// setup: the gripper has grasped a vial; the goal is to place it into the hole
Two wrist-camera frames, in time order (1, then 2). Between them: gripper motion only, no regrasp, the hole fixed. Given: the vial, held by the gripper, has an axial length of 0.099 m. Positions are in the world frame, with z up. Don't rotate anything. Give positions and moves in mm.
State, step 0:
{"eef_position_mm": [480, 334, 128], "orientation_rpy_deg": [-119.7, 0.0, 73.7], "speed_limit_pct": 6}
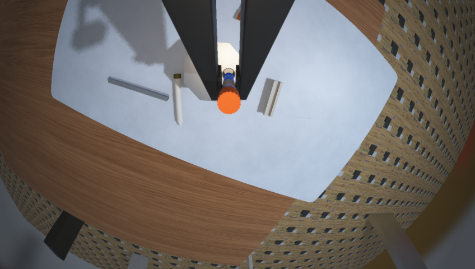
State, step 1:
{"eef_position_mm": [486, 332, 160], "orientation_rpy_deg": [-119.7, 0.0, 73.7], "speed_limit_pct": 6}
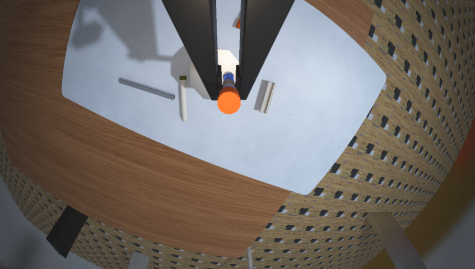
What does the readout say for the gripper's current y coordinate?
332 mm

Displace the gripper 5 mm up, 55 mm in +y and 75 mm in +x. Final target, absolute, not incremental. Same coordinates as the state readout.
[561, 387, 165]

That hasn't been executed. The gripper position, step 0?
[480, 334, 128]
